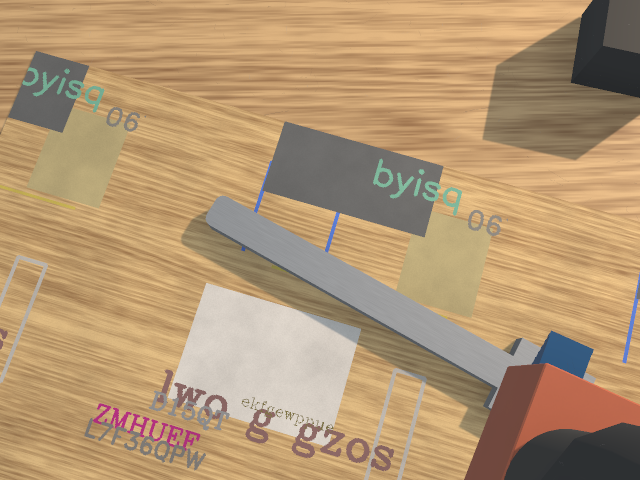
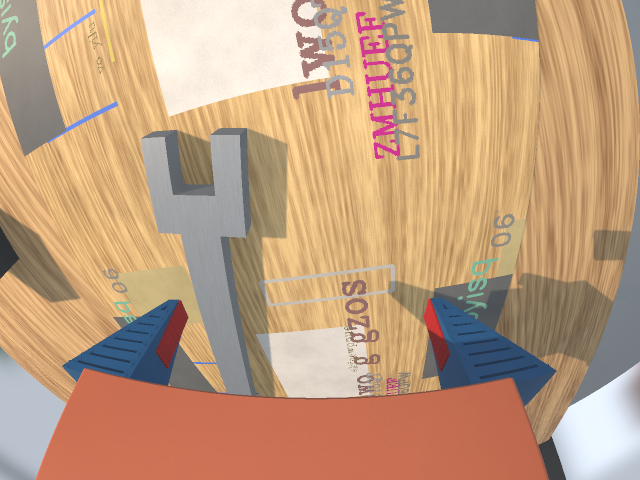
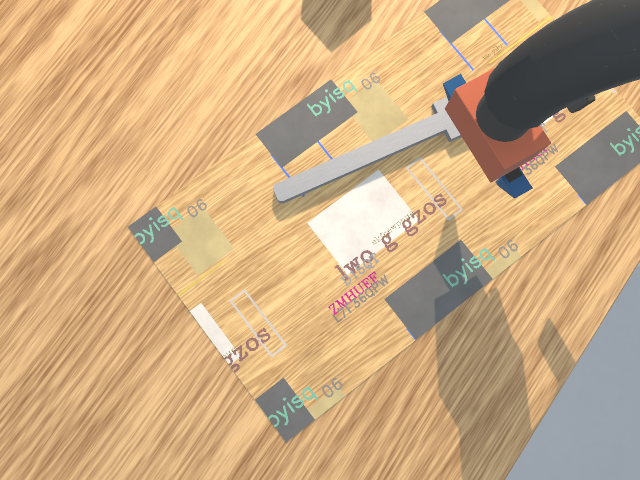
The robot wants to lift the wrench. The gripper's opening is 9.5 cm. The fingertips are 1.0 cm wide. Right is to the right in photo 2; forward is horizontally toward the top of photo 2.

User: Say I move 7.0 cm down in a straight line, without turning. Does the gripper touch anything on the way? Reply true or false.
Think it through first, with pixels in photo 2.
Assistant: Path of the gripper's tip: [301, 312] to [308, 219]
Height above the table: 7.2 cm to 0.2 cm
After 5.8 cm, a finger hits the wrench at [219, 225].
Answer: true
